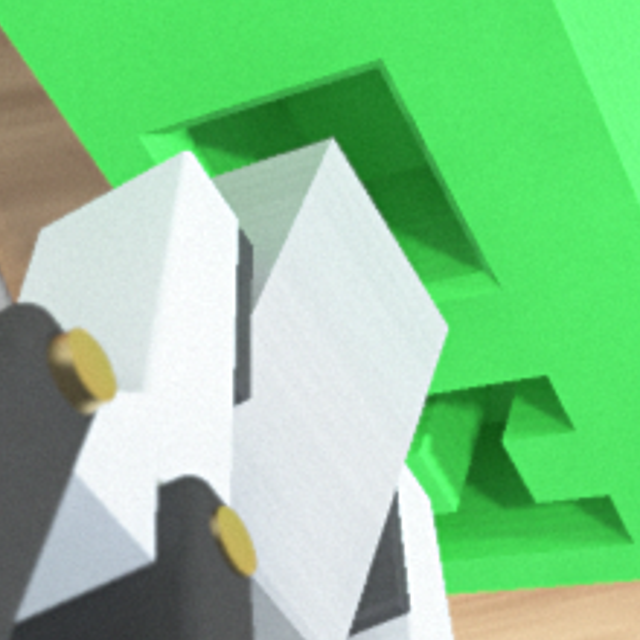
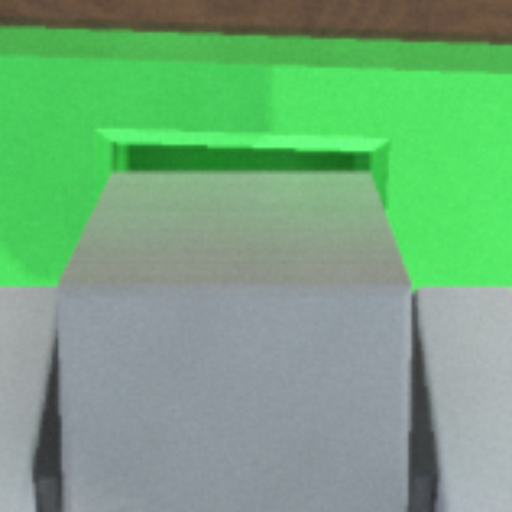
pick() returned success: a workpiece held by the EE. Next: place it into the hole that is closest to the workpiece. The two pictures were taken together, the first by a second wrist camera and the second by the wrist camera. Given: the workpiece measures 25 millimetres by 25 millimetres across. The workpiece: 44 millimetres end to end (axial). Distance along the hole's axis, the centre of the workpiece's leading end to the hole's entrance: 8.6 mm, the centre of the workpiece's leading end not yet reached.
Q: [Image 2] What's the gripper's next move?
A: Turn the workpiece 2° clockwise, as seen from its tail end. Then slide it straight in.
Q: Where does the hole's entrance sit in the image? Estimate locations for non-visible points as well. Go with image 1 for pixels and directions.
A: x=320, y=212
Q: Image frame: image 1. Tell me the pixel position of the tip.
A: x=292, y=261
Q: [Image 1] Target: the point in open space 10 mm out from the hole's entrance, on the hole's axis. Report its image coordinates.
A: x=293, y=273
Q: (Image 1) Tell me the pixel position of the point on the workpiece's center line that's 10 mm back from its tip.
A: x=263, y=326
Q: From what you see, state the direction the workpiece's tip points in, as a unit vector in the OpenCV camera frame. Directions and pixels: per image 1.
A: [0.30, -0.74, 0.60]
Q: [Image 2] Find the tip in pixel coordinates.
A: x=241, y=294
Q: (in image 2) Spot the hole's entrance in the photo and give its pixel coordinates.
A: x=237, y=275
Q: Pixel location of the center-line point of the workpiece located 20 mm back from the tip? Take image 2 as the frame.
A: x=239, y=355
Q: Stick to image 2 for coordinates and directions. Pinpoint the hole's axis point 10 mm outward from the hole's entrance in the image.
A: x=236, y=301
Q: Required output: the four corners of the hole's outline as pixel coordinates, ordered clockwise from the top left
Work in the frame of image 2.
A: x=110, y=145, x=372, y=154, x=359, y=402, x=106, y=393
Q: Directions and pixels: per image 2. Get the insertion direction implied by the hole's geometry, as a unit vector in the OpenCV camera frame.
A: [0.00, -0.22, 0.98]
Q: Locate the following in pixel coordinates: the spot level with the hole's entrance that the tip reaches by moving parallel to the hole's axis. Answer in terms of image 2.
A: x=242, y=272
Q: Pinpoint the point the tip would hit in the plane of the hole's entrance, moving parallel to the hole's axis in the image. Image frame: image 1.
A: x=315, y=210
